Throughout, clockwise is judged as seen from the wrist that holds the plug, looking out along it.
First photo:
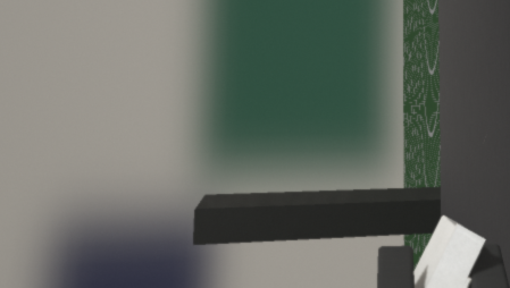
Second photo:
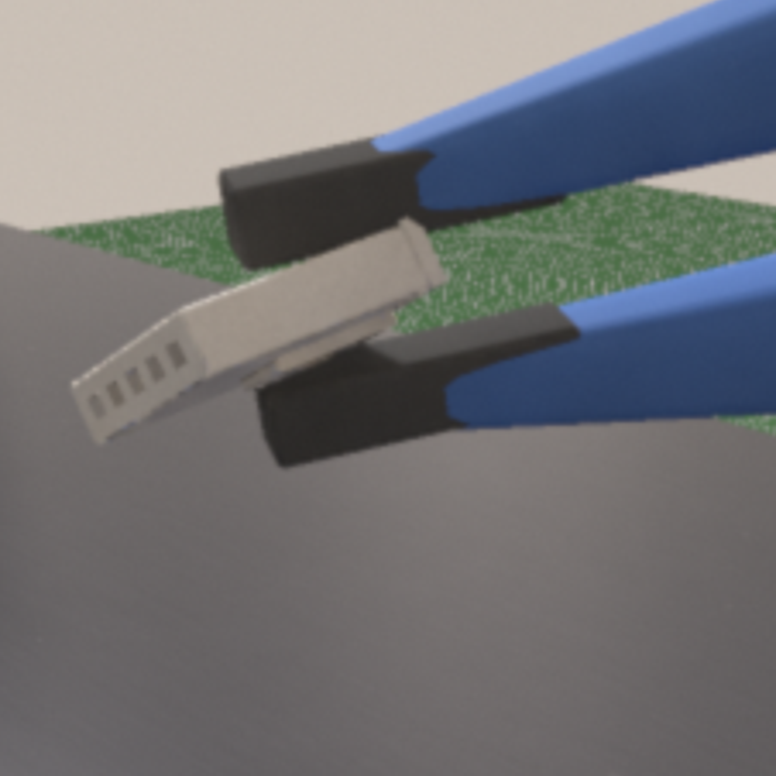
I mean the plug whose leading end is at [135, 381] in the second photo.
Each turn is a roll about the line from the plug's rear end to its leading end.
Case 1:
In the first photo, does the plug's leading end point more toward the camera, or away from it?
Away
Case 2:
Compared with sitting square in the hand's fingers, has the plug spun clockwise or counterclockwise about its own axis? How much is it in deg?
Clockwise, 29 degrees
